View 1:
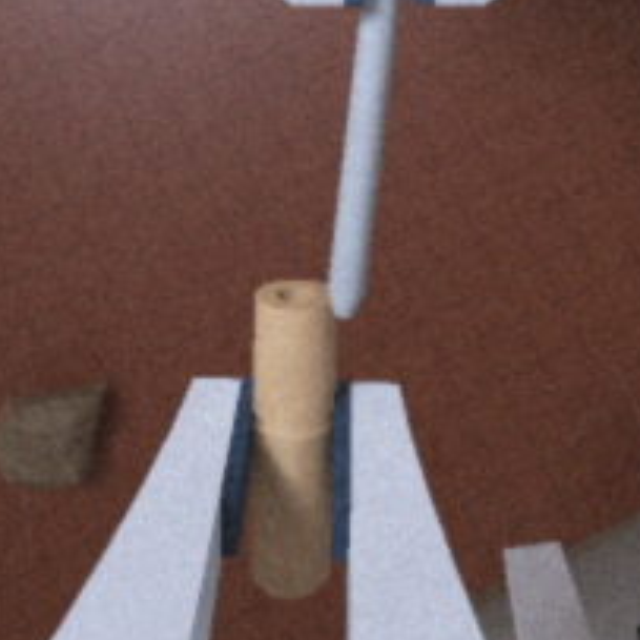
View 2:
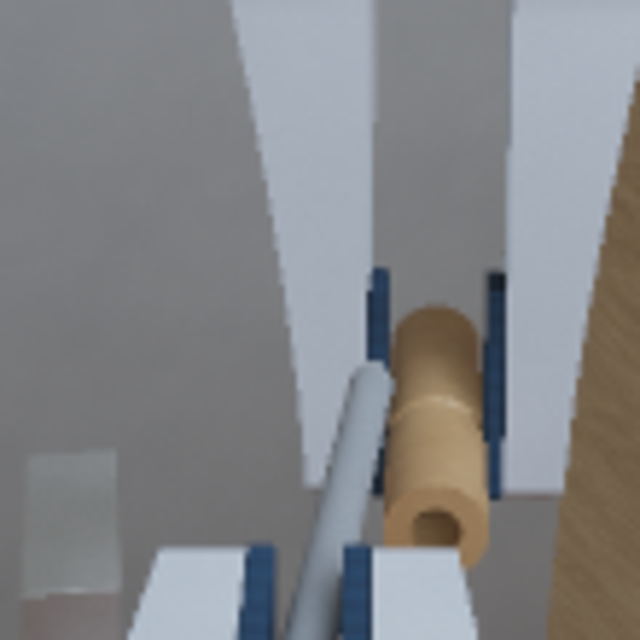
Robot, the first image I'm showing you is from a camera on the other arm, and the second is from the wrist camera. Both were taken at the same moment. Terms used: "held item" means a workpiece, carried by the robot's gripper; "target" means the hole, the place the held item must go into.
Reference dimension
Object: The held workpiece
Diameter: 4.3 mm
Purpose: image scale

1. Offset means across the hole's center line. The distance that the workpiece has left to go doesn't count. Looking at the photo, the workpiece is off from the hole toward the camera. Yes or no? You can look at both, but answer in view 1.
Yes

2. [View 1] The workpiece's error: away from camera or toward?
Toward the camera.

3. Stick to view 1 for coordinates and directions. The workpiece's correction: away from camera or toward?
Away from the camera.

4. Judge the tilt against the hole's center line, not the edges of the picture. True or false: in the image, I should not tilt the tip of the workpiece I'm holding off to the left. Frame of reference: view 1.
True

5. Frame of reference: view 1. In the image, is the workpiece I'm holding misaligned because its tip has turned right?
No

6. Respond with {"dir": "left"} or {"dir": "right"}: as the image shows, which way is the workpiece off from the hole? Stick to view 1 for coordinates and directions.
{"dir": "right"}

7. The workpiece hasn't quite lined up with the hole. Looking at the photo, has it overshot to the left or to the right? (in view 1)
It has overshot to the right.

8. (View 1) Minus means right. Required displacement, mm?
6 mm
